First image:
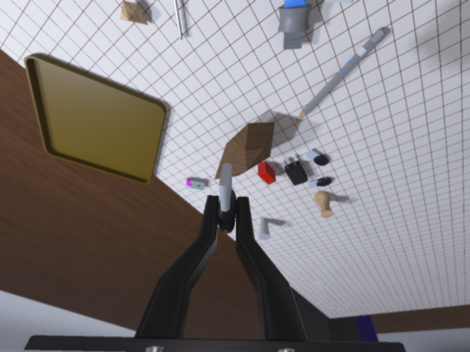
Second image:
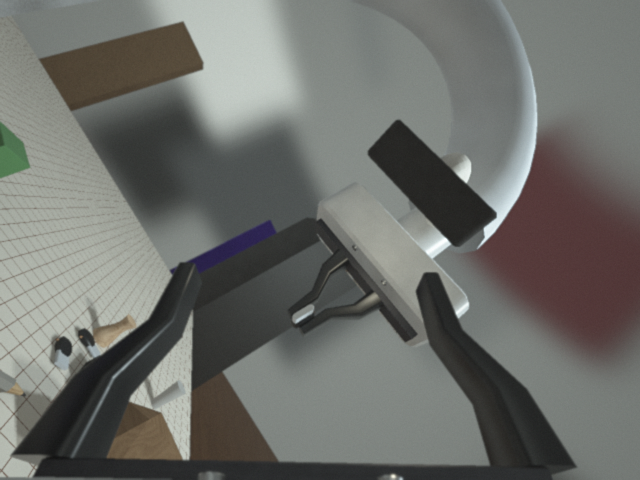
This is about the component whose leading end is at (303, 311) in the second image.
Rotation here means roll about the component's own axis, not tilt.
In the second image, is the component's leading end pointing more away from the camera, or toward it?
toward
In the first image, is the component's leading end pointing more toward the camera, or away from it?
toward
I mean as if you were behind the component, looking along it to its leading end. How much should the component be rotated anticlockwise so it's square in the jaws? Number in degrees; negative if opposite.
-4
